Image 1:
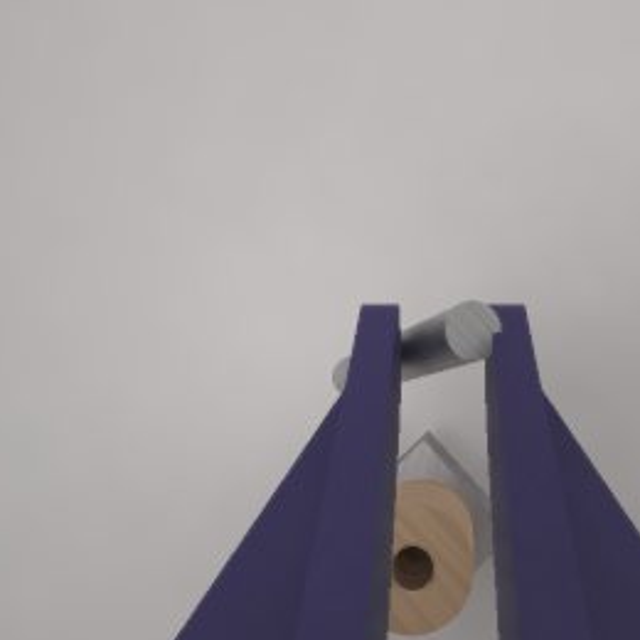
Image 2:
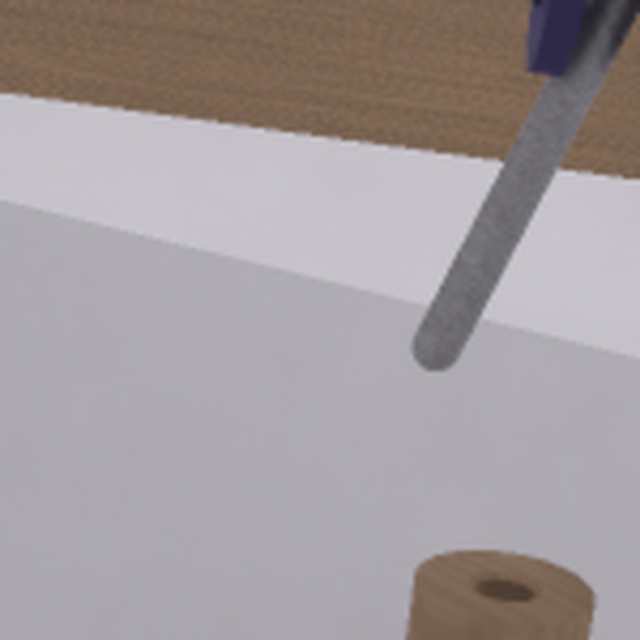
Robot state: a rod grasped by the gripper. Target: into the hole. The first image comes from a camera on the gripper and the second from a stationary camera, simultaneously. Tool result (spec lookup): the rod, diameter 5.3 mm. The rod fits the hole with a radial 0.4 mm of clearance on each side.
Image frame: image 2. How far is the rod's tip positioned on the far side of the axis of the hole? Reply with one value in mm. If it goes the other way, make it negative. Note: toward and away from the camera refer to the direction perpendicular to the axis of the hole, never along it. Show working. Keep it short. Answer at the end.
Image 2: leading end at x=425, y=368, hole at x=505, y=586
Image 1: leading end at x=347, y=378, hole at x=412, y=569
Let g be the gap along the axis, d the offset away from image 2's camera, and s the offset to the right in image 2
s ≈ -11.1 mm
In image 2 it looks 21.4 mm out along the axis: 0.92 g + 0.39 d + 0.01 s = 21.4
In image 1 it looks -21.2 mm out along the axis: 0.24 g - 0.96 d - 0.14 s = -21.2
Solving: g = 12.1 mm, d = 26.7 mm
Answer: 26.7
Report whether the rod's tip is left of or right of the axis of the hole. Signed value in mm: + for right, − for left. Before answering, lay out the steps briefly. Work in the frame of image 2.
Leading end at x=425, y=368, hole at x=505, y=586
Gap along the axis ≈ 12.1 mm
Pushed straight in, it lands at x=411, y=475
Its miss has a component of 108.4 px left
Scale that way ≈ 9.76 px/mm
Offset = 108.4 / 9.76 = 11.1 mm
Answer: -11.1
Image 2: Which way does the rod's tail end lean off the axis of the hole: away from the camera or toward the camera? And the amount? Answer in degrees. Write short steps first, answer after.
If it were straight, the rod would be seen about 71° from end-on
It's seen about 80° from end-on
Its tail end leans 80 - 71 = 9° away from the camera, so its leading end points toward the camera
Answer: Away, 9°
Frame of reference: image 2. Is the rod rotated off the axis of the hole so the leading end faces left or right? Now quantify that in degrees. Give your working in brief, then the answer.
Leading end at x=425, y=368
30 mm back along its center line: x=556, y=115
If it were straight, that would be at x=462, y=93
The difference has a component of 96.5 px right
At about 9.71 px/mm, that's 96.5 / 9.71 = 9.9 mm
Its tail end leans asin(9.9 / 30) = 19° that way, so its leading end points left
Answer: Left, 19°
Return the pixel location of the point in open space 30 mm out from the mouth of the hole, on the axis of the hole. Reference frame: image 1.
x=396, y=636
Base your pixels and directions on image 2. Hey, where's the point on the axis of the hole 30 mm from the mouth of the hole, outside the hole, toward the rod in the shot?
x=547, y=299
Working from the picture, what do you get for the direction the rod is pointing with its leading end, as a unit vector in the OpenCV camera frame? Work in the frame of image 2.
[-0.46, 0.88, 0.16]
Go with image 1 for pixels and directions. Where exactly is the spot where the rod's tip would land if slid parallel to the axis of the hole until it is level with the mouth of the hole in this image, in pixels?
x=357, y=374
